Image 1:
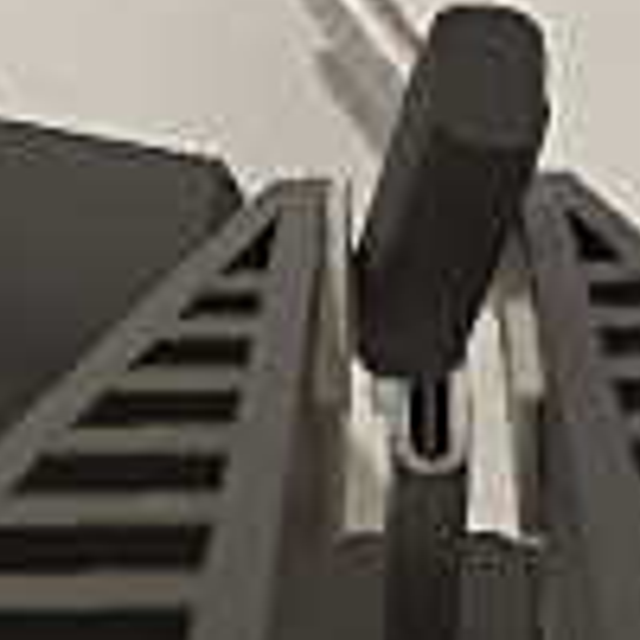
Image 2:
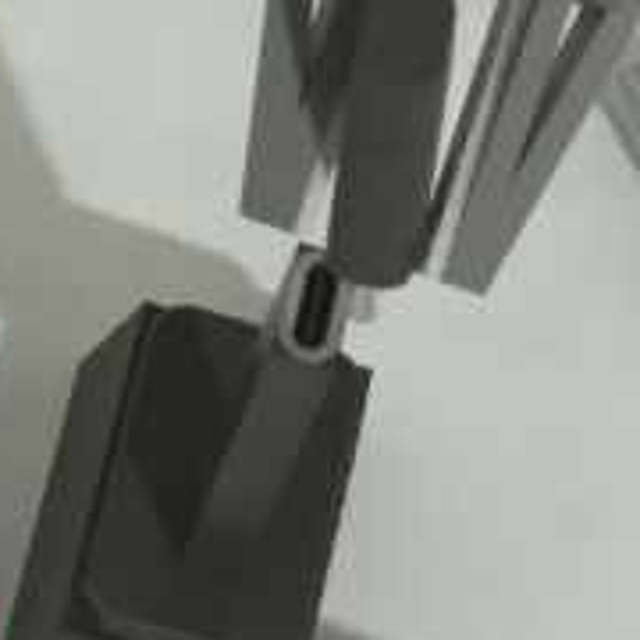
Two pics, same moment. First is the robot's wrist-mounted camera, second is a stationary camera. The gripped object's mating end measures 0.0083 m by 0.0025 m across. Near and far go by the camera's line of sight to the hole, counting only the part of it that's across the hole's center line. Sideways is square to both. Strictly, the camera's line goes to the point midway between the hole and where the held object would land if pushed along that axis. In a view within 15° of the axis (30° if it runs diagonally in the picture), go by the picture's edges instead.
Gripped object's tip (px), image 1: [386, 366]
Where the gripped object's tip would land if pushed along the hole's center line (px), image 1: [385, 407]
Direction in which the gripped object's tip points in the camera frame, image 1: [-0.17, 0.55, 0.82]
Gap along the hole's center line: 0.005 m
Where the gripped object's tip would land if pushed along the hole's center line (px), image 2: [353, 317]
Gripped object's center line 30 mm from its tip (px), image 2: [401, 65]
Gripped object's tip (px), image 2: [368, 285]
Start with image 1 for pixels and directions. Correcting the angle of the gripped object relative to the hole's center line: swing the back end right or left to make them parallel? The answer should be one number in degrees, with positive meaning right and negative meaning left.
-9
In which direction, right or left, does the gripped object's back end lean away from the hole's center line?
Right
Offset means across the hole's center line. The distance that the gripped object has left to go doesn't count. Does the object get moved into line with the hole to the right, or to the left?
right
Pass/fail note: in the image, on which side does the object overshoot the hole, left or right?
Left
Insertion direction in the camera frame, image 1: [-0.02, 0.60, 0.80]
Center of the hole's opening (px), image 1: [430, 407]
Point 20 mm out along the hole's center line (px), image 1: [441, 242]
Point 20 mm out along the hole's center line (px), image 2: [370, 184]
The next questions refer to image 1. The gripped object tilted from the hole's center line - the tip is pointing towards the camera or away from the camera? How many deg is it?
Away, 2 degrees
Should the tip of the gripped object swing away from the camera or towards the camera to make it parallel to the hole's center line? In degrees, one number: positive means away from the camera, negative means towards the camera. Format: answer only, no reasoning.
-2
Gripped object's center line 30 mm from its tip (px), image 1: [474, 116]
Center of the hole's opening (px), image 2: [316, 306]
